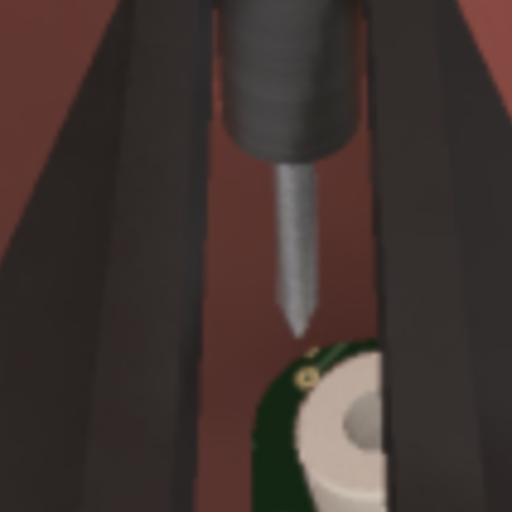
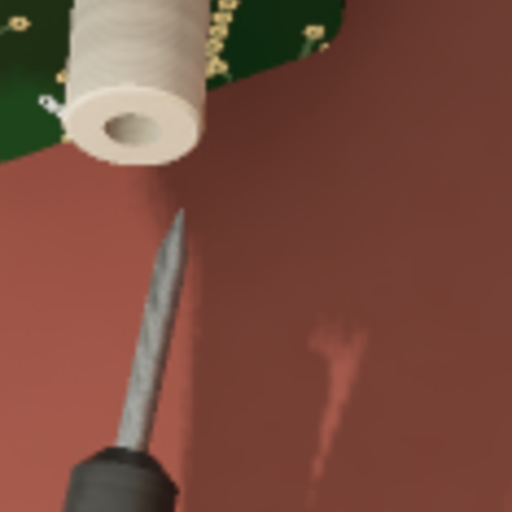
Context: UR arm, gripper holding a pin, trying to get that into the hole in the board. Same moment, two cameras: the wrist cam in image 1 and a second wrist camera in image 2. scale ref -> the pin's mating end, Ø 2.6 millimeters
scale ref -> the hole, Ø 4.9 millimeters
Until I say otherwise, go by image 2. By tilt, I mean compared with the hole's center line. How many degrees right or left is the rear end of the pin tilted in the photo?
7.5° left.
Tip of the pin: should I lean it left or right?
Left.
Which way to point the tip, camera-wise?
Away from the camera.
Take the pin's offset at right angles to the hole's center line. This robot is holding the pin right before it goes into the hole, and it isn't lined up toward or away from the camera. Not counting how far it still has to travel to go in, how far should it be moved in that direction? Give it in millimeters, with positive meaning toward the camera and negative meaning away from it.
-0.8 mm
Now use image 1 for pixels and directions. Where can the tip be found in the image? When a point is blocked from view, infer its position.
[298, 334]
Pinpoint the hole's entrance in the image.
[378, 420]
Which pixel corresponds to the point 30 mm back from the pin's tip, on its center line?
[290, 38]
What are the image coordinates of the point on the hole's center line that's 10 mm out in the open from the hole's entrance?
[353, 335]
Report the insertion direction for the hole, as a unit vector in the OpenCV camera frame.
[0.16, 0.75, 0.64]
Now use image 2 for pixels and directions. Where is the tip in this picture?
[181, 212]
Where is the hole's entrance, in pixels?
[132, 130]
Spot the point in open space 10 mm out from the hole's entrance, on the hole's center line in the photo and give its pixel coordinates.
[124, 236]
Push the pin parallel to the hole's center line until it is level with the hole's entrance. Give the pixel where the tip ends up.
[187, 128]
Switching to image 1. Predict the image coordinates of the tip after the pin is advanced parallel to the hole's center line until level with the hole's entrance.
[319, 401]
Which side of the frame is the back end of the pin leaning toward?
Right
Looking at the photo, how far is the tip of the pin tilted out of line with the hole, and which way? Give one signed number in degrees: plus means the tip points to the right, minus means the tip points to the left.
-9.3°
